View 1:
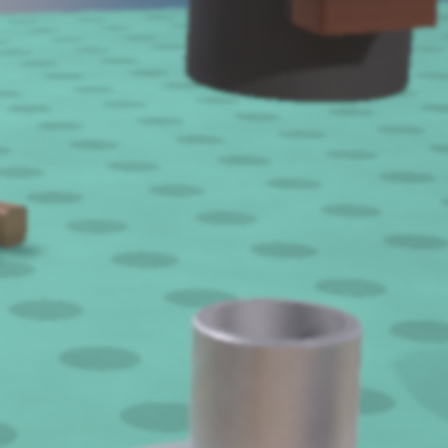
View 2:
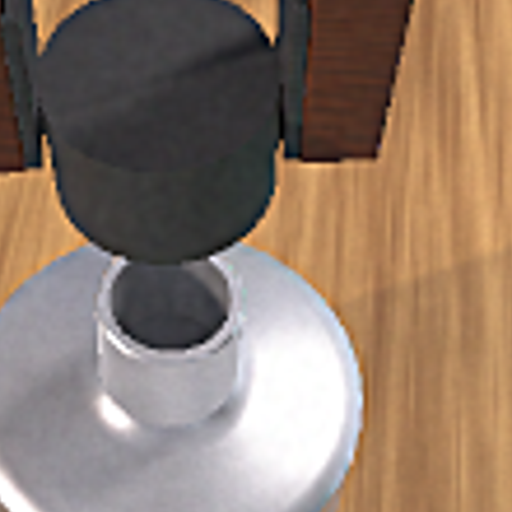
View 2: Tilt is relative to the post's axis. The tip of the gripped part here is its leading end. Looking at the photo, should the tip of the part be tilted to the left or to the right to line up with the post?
To the left.

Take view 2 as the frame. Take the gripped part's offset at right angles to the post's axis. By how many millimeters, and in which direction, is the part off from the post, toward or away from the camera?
0.7 mm toward the camera

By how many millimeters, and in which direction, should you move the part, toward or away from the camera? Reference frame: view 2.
0.7 mm away from the camera

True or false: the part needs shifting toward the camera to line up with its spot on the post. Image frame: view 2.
False
